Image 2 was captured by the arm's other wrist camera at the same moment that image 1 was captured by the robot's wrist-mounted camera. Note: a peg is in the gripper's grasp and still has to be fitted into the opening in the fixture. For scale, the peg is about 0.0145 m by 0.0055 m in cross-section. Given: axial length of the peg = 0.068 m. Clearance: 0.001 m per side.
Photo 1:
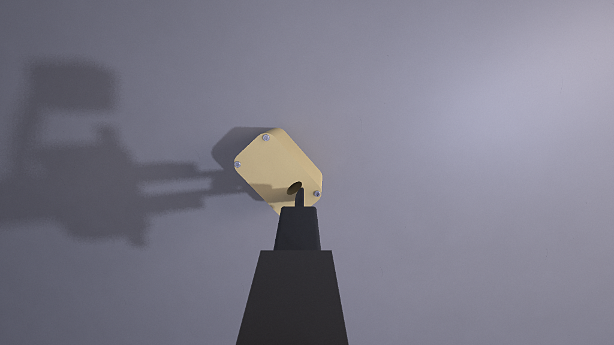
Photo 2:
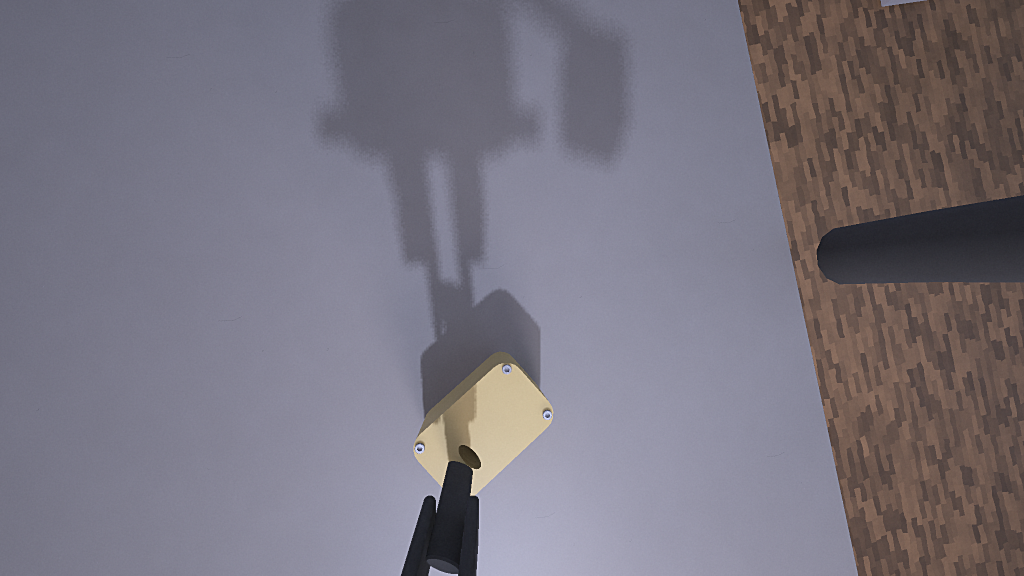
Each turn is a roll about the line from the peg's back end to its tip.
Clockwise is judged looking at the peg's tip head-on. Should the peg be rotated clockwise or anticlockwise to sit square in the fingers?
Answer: clockwise
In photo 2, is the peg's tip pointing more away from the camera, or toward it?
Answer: away
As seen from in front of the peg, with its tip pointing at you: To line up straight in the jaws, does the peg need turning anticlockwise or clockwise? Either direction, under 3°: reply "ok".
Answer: clockwise
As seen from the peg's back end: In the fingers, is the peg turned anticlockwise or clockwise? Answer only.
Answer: clockwise
